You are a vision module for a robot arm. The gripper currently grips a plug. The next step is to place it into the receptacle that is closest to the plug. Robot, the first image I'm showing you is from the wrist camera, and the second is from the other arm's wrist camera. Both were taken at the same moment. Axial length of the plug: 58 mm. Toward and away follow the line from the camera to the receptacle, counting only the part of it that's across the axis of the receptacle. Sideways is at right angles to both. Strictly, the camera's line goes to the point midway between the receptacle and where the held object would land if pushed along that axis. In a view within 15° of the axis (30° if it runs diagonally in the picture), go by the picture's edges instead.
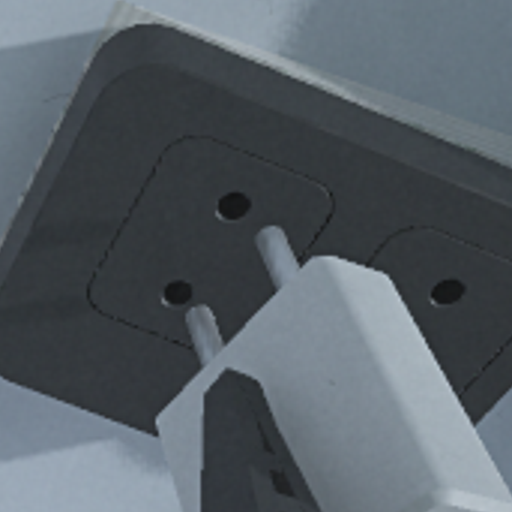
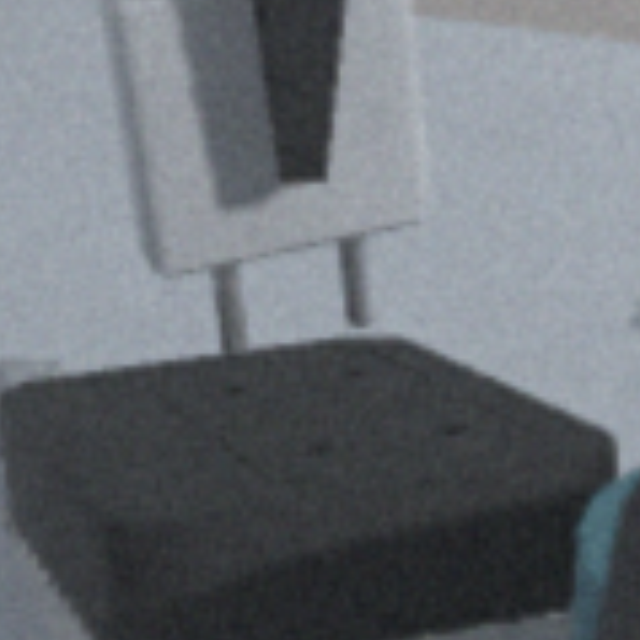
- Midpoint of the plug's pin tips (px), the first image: [231, 275]
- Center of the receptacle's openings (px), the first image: [204, 252]
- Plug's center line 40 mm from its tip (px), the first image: [313, 476]
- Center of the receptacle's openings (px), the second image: [287, 383]
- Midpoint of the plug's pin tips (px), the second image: [299, 337]
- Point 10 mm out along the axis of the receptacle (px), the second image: [282, 317]
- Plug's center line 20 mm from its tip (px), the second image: [283, 213]
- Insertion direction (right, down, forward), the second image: [0.08, 0.96, 0.25]
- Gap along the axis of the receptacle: 7.3 mm
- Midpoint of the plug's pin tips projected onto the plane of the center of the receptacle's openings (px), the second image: [303, 385]
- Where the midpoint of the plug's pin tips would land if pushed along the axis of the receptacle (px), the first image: [225, 252]
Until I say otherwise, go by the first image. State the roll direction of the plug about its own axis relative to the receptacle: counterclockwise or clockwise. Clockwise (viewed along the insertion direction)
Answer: Clockwise
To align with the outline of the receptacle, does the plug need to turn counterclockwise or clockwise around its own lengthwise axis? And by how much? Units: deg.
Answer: Counterclockwise, 5°
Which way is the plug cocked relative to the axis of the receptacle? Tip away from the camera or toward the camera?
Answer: Toward
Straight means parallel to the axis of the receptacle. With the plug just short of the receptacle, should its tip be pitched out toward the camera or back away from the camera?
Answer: Back away from the camera
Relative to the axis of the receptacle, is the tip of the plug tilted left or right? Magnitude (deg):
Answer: Left, 6°
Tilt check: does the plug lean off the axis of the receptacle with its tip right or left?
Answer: Left
